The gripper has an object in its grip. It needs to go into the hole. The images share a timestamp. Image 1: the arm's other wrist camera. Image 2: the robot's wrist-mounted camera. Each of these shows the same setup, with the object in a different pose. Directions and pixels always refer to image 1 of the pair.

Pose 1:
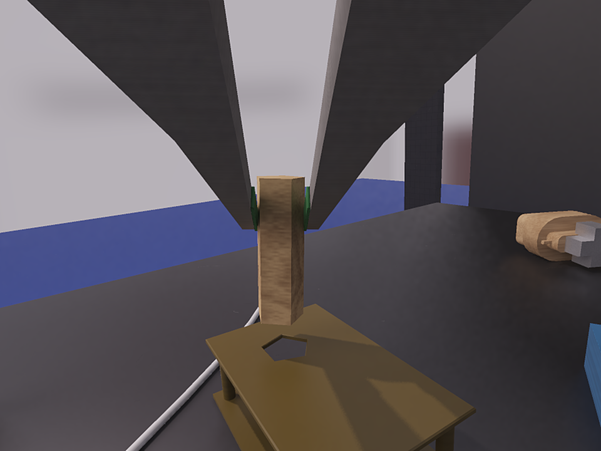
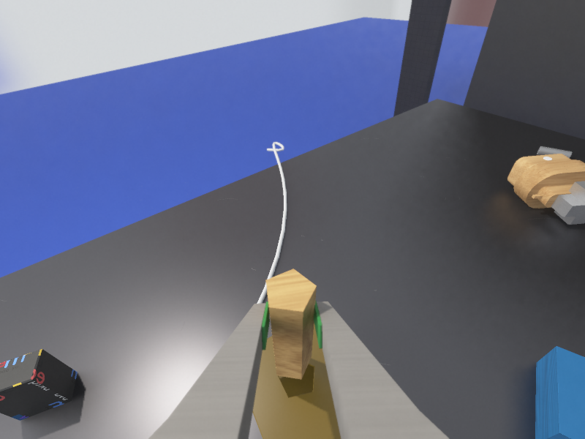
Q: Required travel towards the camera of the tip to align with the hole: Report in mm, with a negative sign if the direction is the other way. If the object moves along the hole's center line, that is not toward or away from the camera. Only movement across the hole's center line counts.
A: +3
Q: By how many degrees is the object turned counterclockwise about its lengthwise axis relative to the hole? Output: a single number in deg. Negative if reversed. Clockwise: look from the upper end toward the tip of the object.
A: -19
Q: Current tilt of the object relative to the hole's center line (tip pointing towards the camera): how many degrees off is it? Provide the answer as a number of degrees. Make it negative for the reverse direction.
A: +2
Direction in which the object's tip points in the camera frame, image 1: [-0.01, 0.98, 0.20]

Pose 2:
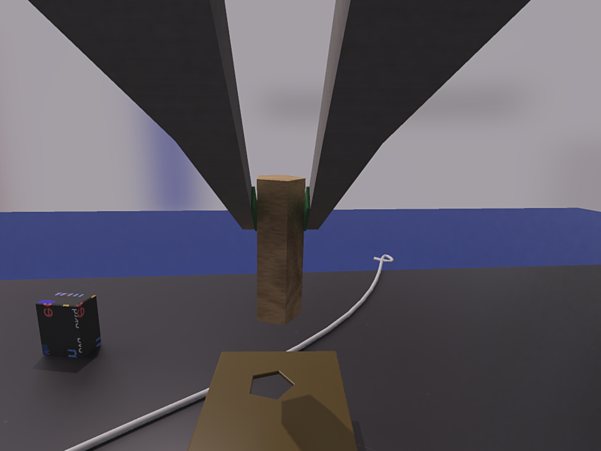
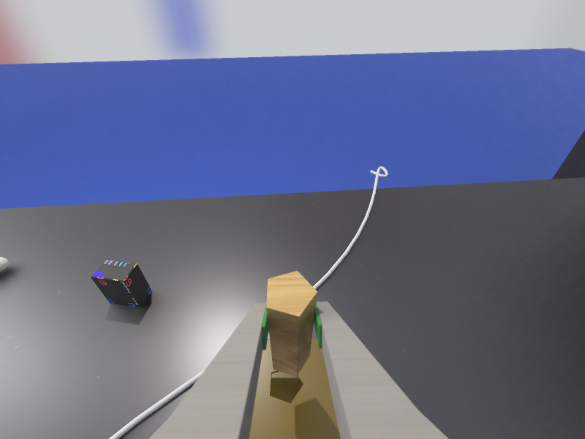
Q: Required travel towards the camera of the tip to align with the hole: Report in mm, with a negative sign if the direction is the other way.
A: +1
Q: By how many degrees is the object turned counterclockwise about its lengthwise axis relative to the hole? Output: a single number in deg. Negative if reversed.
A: +2
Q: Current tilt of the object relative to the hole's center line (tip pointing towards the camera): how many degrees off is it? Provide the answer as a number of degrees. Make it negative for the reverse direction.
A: -3
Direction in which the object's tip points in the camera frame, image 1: [-0.03, 0.97, 0.25]
